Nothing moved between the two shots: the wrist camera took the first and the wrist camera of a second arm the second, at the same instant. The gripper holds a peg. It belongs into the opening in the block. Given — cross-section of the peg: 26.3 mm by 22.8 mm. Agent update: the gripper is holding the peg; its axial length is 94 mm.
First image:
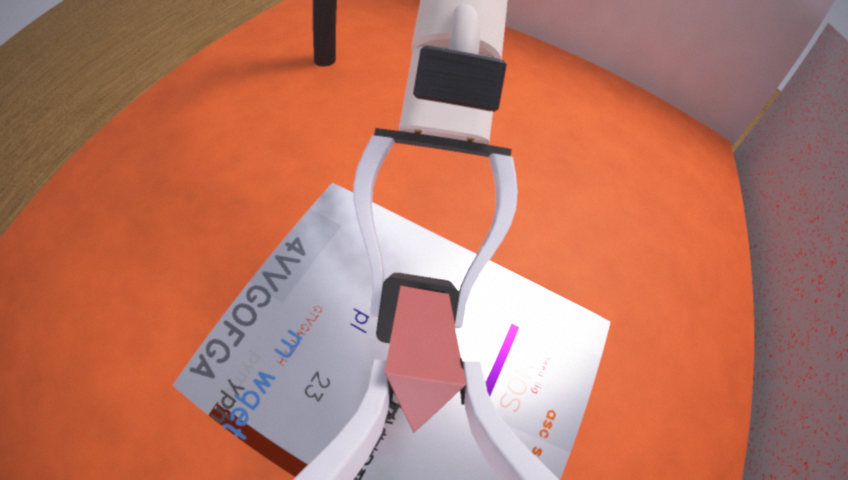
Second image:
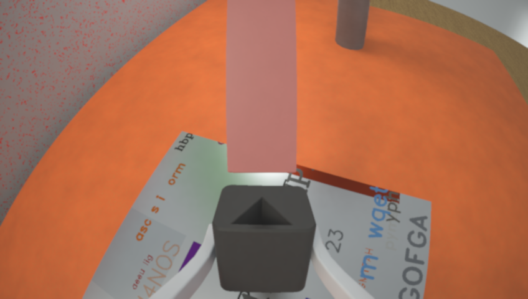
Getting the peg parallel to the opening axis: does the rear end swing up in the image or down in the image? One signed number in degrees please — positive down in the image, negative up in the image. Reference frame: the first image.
-11.3

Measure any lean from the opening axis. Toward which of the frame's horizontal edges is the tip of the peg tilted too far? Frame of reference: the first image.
Toward the top edge

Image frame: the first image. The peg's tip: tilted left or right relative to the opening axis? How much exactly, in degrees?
Right, 0.2°

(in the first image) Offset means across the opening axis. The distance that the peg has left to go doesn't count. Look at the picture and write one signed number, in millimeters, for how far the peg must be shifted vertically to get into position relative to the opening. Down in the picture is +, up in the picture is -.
+2.8 mm

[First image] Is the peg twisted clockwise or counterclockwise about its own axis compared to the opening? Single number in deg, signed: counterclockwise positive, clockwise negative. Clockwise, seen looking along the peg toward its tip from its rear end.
-2.1
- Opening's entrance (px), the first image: (421, 301)
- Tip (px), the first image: (422, 302)
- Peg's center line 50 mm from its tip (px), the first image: (421, 341)
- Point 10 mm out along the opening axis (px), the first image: (421, 303)
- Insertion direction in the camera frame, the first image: [-0.02, 0.02, 1.00]
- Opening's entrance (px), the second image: (261, 214)
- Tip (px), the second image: (262, 168)
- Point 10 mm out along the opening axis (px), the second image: (262, 196)
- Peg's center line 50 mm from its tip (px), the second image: (261, 46)
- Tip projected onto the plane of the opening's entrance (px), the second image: (261, 217)
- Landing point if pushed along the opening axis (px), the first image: (422, 296)

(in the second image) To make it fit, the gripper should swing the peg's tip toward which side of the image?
Left

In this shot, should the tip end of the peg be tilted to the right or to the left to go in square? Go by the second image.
It should be tilted to the left.
